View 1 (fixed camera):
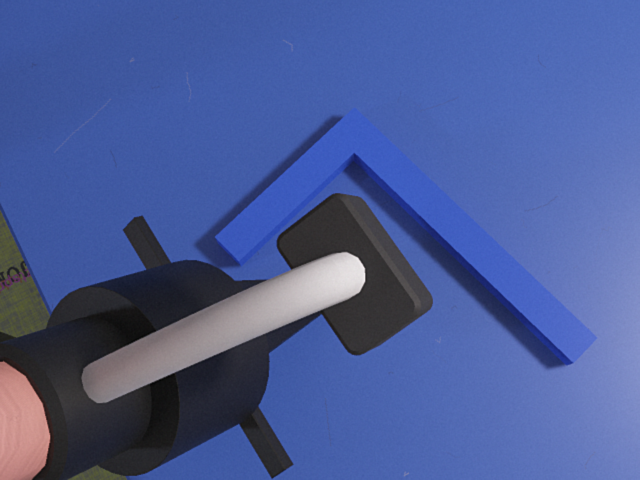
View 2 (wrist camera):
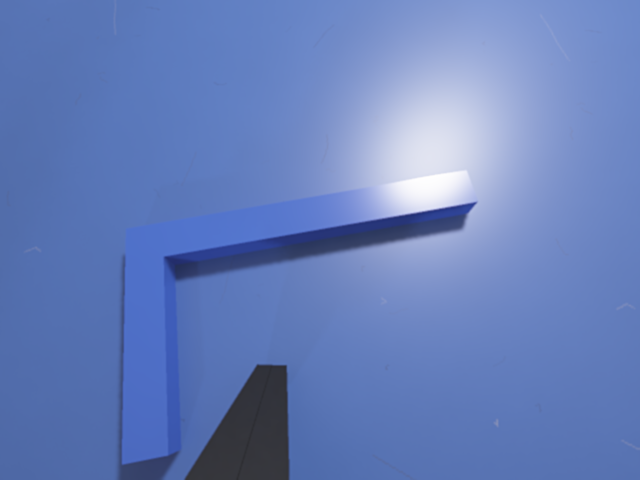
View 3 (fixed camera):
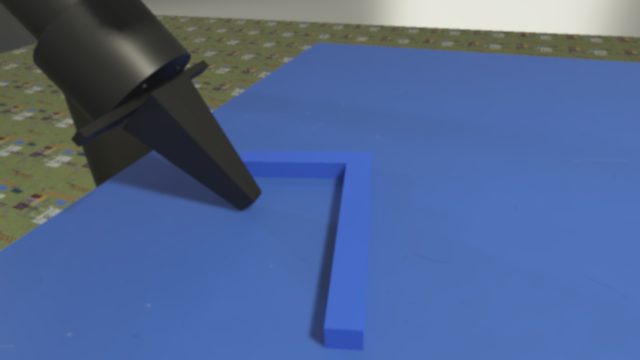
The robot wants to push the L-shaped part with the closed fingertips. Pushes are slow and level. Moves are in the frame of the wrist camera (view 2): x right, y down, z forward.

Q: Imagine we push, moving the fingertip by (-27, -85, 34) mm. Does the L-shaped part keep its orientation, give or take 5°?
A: No

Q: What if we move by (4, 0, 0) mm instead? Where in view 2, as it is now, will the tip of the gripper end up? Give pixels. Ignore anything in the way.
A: (283, 376)

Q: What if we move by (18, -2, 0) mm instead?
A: (315, 372)

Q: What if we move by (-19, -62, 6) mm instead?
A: (232, 231)

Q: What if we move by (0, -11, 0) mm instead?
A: (273, 350)
